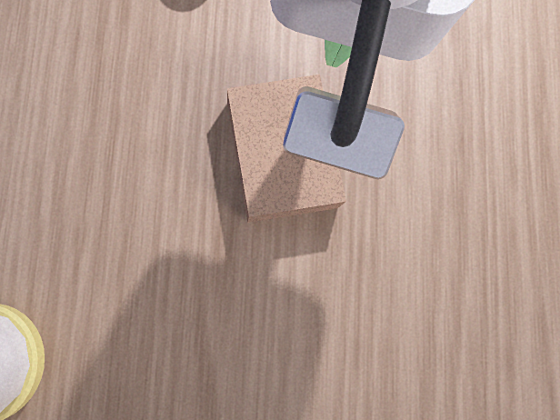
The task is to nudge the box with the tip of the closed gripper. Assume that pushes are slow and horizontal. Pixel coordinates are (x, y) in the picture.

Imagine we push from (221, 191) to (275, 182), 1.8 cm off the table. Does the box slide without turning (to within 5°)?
No.
